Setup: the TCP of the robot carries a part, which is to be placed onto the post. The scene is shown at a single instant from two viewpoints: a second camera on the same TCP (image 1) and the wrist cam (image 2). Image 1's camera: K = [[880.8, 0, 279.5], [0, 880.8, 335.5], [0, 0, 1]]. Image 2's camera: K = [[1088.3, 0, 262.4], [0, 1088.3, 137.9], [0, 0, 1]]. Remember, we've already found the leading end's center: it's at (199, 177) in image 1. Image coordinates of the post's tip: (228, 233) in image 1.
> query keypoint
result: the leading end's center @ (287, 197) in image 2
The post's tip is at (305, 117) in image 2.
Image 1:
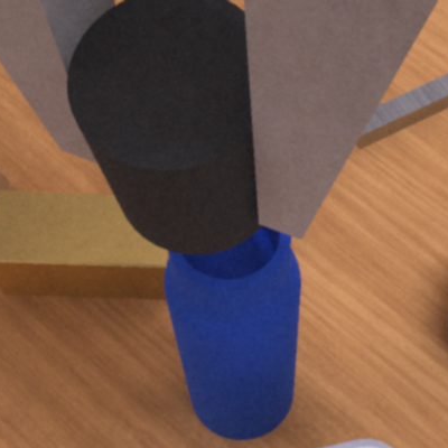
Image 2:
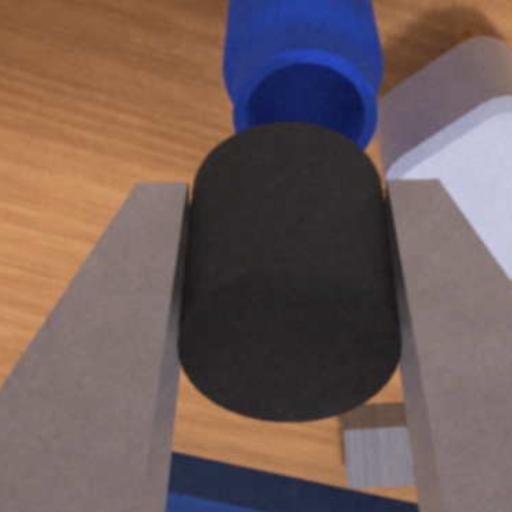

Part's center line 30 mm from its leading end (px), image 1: (170, 78)
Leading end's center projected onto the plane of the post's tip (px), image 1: (207, 239)
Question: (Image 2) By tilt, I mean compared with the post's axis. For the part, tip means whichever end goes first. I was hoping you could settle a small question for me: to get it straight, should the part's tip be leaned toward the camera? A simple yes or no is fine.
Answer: No
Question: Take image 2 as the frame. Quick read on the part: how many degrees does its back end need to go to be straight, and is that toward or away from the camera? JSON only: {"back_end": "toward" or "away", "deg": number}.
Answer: {"back_end": "toward", "deg": 8}
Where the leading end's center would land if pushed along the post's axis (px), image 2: (286, 132)
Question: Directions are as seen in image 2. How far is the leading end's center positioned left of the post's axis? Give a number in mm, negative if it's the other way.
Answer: 3.2
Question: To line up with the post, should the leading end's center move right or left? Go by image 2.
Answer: Right
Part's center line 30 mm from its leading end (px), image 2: (289, 346)
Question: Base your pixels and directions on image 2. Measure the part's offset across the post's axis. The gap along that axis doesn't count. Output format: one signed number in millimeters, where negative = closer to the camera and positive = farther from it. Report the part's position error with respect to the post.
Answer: 2.7
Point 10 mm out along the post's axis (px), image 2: (306, 146)
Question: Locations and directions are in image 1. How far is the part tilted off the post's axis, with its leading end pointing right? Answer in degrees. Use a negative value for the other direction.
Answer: 4
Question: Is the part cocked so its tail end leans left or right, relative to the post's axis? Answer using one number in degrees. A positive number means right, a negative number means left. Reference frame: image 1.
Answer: -4
